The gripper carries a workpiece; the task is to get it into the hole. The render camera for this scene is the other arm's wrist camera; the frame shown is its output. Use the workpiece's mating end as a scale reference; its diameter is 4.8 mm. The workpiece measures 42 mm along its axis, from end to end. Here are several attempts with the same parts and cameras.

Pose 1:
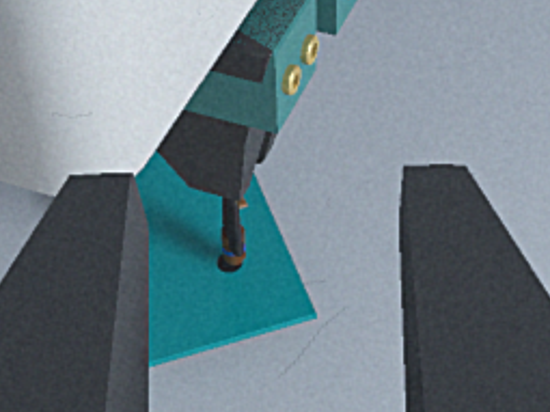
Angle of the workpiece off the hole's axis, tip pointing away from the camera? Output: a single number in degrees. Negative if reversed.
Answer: -3

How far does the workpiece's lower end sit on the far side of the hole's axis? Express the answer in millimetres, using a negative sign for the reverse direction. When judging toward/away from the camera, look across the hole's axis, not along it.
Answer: -0.6

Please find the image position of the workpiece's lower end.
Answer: (234, 260)

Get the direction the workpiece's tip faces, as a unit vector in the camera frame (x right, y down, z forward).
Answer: [0.00, 0.67, 0.74]

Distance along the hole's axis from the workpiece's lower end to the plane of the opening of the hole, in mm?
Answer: 1.6 mm

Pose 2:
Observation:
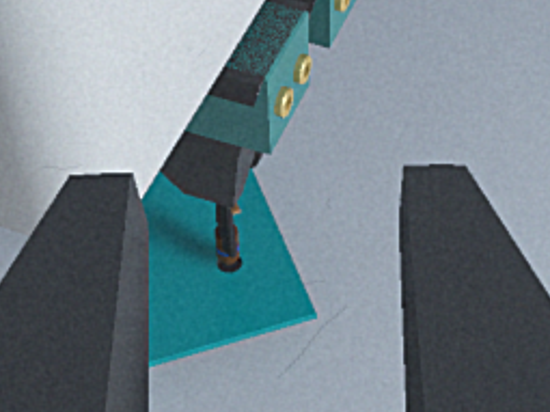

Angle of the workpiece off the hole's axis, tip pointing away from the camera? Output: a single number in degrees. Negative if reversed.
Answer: 0

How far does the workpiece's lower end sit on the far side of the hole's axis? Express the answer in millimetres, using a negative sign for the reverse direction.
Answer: -0.2

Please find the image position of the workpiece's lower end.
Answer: (228, 259)

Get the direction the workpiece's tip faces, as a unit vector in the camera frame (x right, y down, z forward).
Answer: [0.00, 0.63, 0.78]

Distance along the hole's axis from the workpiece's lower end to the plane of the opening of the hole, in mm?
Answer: 1.5 mm

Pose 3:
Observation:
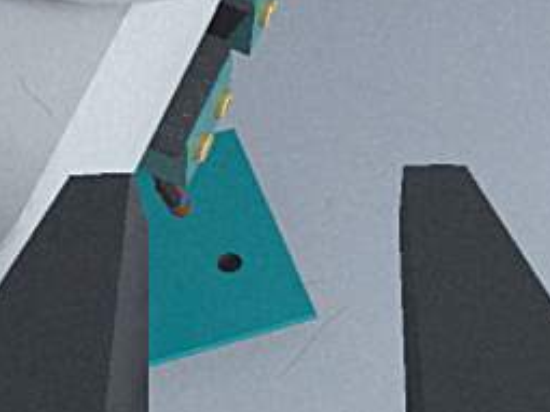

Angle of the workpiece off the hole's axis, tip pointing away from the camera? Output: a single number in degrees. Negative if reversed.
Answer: -3

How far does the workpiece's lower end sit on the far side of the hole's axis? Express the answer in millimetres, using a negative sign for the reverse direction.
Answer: 4.5

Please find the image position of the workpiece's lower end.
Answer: (183, 211)

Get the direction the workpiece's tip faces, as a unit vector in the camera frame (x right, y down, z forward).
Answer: [0.31, 0.61, 0.73]

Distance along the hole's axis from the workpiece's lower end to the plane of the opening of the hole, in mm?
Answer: 12.7 mm

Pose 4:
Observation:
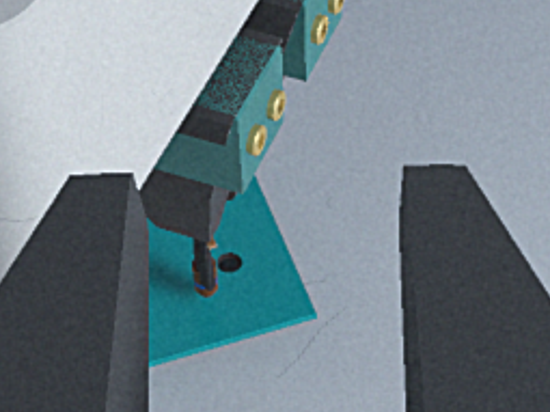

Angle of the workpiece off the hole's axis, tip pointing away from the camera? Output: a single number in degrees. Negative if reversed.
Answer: 0

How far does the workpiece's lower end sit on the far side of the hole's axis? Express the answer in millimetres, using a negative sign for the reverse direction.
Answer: -8.9

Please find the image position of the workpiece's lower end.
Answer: (206, 291)

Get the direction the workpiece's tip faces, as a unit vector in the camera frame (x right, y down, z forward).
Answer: [0.00, 0.63, 0.78]

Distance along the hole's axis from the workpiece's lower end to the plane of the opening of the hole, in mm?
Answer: 2.6 mm

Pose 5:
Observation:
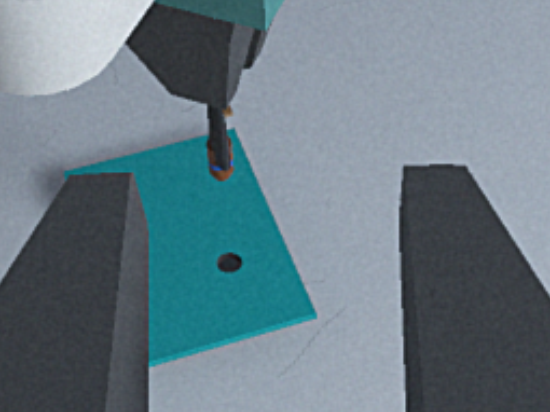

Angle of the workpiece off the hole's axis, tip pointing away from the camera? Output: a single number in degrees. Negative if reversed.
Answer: 0

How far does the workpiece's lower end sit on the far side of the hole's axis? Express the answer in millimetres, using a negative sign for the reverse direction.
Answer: 0.0

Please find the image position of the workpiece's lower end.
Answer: (221, 175)

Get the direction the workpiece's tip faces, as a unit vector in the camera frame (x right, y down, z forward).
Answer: [0.00, 0.63, 0.78]

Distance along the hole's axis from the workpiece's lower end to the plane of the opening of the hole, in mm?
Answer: 27.6 mm

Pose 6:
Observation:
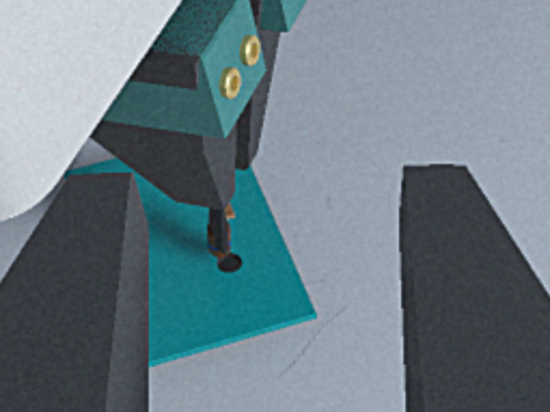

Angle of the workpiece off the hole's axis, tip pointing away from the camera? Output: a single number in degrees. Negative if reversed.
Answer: 5

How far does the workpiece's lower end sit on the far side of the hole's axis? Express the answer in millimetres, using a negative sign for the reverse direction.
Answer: 2.1

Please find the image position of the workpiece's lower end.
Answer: (219, 252)

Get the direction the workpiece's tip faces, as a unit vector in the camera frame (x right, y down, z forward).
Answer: [-0.04, 0.56, 0.83]

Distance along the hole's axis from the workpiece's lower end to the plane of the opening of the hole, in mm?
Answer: 1.2 mm

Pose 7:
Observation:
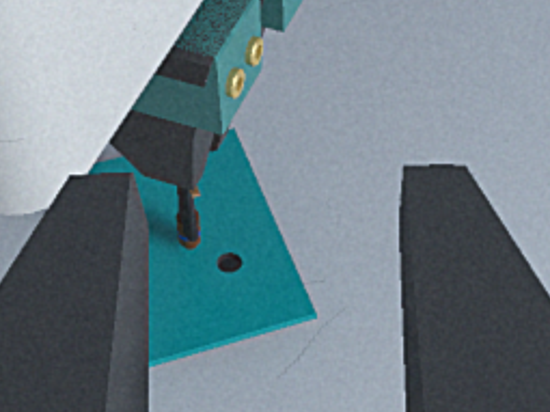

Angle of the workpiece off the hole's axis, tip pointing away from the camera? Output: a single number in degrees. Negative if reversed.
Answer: -1

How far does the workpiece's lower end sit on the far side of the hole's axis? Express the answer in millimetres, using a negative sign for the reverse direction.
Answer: 6.1

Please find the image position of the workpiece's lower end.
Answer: (190, 244)

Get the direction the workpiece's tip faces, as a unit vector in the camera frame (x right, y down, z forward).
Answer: [-0.02, 0.64, 0.77]

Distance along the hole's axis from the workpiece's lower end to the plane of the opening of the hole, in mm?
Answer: 0.2 mm

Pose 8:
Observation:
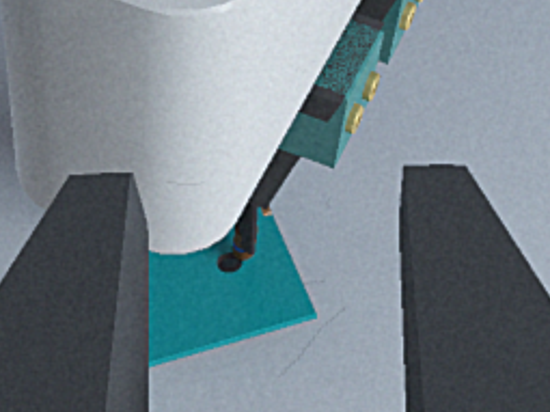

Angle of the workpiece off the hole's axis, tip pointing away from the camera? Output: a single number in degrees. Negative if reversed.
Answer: 2

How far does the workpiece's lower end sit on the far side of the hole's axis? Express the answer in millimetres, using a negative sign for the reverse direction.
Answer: 1.2

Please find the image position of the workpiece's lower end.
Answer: (242, 254)

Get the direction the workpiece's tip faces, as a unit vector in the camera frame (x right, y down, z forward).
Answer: [-0.12, 0.60, 0.79]

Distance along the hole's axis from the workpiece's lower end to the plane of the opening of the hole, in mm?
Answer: 0.9 mm
